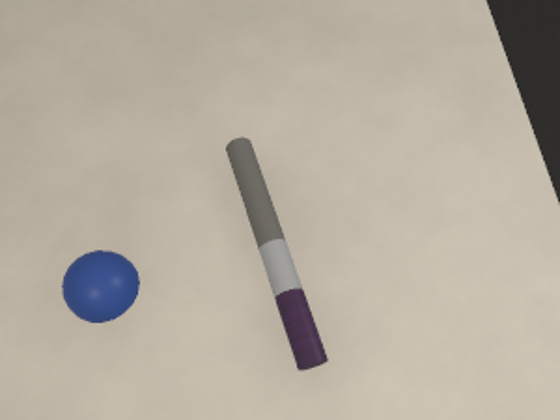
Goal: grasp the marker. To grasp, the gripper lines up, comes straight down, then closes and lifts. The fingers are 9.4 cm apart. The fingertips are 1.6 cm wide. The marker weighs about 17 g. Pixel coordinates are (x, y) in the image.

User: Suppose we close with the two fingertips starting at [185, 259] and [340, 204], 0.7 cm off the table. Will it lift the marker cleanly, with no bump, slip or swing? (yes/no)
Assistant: yes
